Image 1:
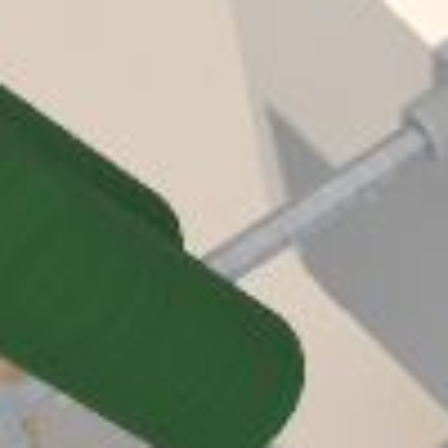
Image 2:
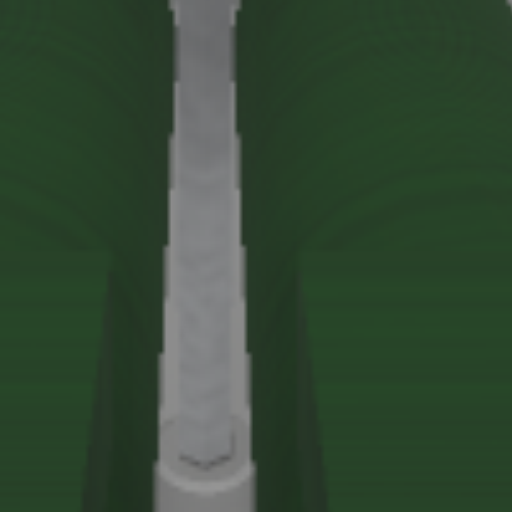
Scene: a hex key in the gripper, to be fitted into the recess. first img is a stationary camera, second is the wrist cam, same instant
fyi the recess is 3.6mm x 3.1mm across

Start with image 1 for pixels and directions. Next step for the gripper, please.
It's lined up and straight, so slide it straight in.
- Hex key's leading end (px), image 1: [418, 138]
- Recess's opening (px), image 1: [419, 137]
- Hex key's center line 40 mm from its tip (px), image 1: [29, 393]
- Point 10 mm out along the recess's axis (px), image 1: [325, 199]
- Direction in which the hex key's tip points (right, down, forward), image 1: [0.74, -0.53, 0.41]
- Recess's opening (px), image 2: [205, 445]
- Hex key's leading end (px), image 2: [204, 443]
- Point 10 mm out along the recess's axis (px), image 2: [205, 317]
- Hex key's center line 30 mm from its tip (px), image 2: [204, 24]
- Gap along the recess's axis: 0.0002 m
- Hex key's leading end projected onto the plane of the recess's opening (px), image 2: [204, 445]
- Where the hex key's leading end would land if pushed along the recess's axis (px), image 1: [419, 138]
